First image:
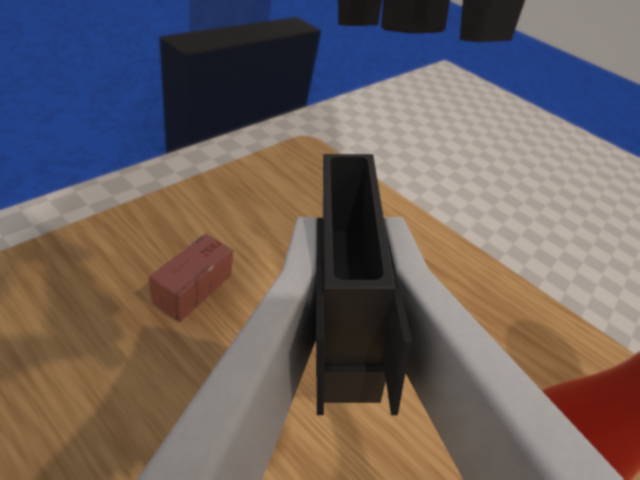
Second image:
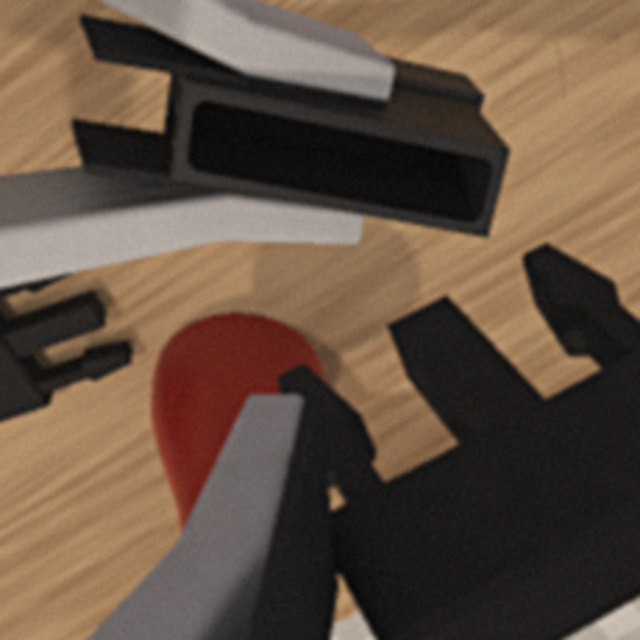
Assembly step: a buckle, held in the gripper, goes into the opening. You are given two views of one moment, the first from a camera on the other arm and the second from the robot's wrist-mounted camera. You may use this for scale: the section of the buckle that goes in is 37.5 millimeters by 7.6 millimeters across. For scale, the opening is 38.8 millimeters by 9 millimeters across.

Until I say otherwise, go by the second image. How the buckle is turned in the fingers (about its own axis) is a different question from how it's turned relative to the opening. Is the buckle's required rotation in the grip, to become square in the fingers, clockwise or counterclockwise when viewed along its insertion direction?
Clockwise
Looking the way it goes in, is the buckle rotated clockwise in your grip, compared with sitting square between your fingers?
No
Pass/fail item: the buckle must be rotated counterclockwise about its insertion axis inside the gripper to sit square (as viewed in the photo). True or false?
False
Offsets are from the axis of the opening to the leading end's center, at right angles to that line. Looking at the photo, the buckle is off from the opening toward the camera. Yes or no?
No
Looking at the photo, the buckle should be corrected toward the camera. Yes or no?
Yes
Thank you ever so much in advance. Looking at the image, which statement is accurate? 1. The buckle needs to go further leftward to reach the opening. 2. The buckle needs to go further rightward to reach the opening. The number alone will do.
1
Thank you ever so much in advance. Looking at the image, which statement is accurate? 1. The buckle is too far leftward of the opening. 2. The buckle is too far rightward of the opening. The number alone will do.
2
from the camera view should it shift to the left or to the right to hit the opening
to the left
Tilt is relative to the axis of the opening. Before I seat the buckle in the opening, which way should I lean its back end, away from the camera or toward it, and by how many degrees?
Toward the camera, by 8 degrees.
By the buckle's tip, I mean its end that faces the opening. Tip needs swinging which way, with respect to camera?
Away from the camera.
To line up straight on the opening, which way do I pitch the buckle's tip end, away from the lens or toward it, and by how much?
Away from the lens, 8°
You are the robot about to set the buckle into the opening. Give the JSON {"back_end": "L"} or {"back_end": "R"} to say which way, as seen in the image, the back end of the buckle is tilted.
{"back_end": "R"}
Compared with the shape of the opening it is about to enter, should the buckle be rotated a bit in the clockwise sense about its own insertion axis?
Yes
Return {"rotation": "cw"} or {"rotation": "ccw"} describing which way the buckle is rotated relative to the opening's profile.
{"rotation": "ccw"}
